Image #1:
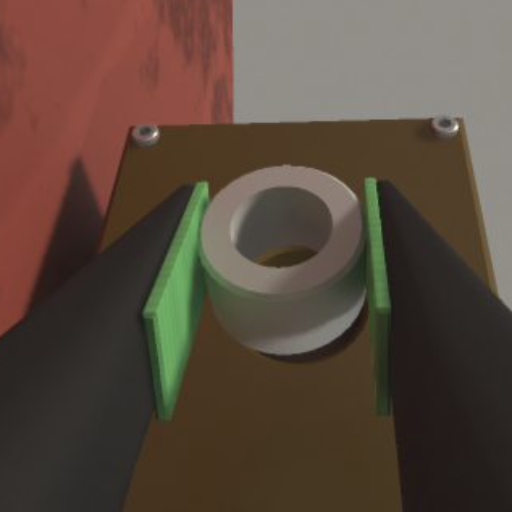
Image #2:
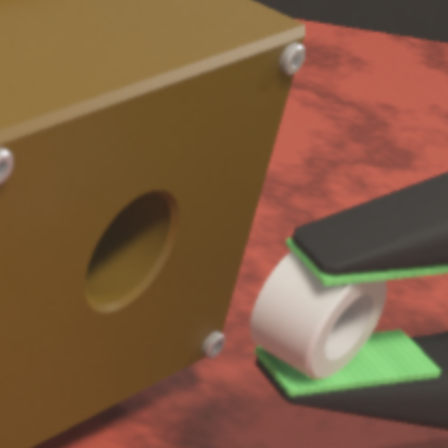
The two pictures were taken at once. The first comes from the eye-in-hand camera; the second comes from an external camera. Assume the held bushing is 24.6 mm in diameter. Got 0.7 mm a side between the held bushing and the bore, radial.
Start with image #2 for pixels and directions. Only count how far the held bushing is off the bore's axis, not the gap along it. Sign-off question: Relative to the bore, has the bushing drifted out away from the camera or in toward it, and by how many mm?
Out away from the camera, 12.5 mm
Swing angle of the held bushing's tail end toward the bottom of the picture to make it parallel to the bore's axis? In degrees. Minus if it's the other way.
0
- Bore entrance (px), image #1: (299, 299)
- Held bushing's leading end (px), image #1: (288, 282)
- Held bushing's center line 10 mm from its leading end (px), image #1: (283, 244)
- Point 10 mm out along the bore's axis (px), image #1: (295, 270)
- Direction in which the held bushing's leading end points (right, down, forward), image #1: [0.03, 0.72, 0.69]
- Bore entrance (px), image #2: (132, 252)
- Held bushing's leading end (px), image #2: (290, 292)
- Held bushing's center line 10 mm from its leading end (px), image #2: (330, 316)
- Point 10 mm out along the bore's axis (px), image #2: (169, 274)
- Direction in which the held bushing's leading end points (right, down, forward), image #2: [-0.65, -0.50, 0.57]
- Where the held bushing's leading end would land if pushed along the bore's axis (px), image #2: (181, 229)
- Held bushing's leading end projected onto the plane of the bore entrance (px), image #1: (299, 372)
